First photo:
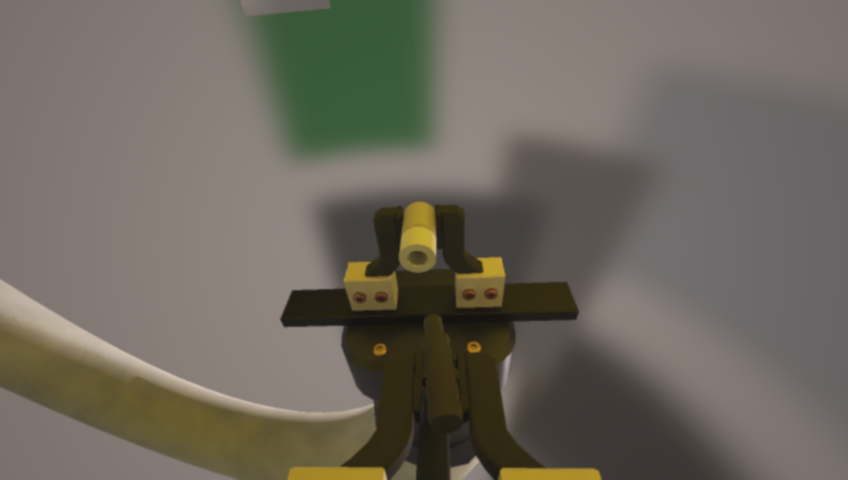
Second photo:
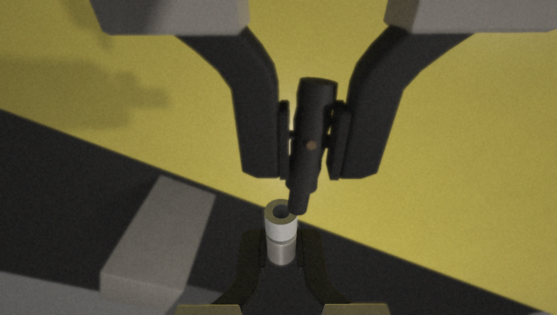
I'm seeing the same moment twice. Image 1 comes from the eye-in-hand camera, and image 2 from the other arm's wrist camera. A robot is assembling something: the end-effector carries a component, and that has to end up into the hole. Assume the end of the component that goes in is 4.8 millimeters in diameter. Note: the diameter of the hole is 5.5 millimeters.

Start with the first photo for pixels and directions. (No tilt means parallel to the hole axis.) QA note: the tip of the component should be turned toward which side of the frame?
Right

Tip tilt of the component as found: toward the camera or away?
As found, the tip is tilted 7° away from the camera.

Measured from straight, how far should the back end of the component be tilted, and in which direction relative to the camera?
7°, away from the camera

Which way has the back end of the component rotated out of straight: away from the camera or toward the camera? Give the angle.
Toward the camera, 7°

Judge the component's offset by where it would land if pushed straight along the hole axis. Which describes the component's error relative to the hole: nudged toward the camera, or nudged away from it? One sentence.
It's nudged away from the camera.

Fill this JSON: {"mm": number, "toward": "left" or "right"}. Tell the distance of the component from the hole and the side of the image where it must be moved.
{"mm": 4.7, "toward": "left"}
